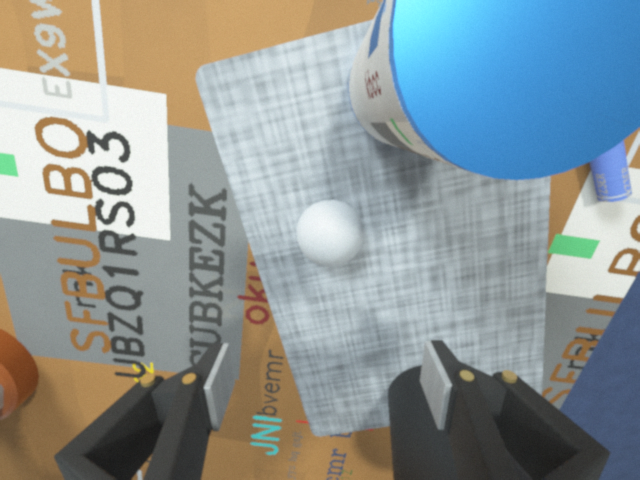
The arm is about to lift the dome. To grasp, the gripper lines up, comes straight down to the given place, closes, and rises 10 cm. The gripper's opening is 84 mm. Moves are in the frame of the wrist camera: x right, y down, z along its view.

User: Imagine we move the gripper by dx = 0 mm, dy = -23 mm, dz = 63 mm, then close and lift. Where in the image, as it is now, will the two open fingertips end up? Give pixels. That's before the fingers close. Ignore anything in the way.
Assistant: [260, 288] and [390, 286]

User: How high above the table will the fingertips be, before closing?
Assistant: 23 mm

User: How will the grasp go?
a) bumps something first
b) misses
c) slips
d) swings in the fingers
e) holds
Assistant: b
